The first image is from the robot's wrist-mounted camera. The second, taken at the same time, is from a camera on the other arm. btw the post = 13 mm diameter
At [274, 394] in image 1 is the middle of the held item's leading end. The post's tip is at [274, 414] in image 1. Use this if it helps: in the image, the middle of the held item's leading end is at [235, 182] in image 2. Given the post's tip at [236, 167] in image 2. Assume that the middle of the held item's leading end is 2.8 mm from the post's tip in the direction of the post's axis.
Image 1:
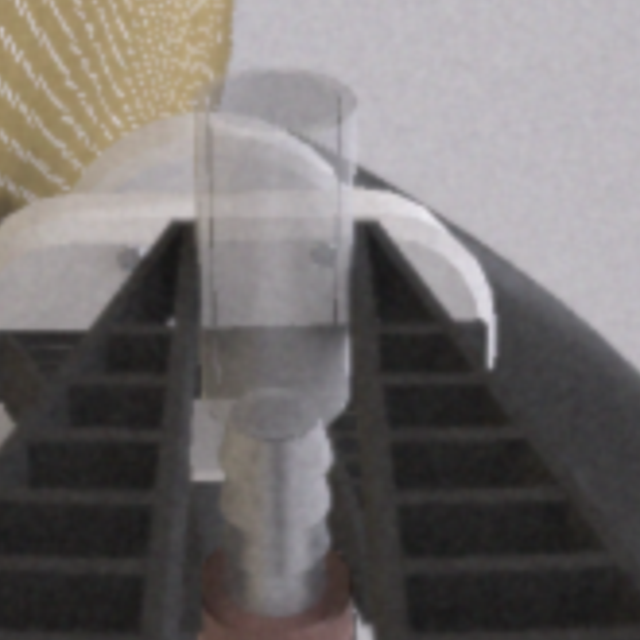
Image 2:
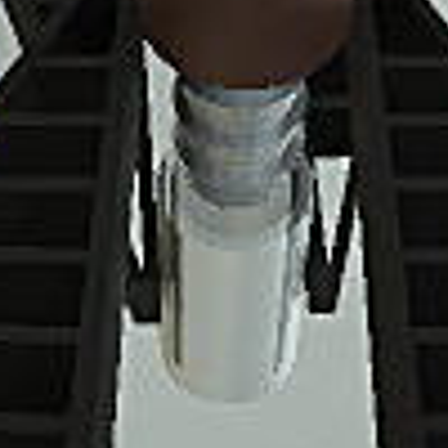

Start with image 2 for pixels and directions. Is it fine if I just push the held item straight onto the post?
Yes. It's lined up and straight, so push it straight on.
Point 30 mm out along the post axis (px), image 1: [274, 180]
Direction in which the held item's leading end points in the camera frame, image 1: [0.00, 0.90, 0.43]
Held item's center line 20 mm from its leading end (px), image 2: [231, 277]
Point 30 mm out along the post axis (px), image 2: [229, 308]
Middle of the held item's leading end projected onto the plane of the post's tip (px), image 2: [236, 167]
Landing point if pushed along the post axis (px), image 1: [274, 414]
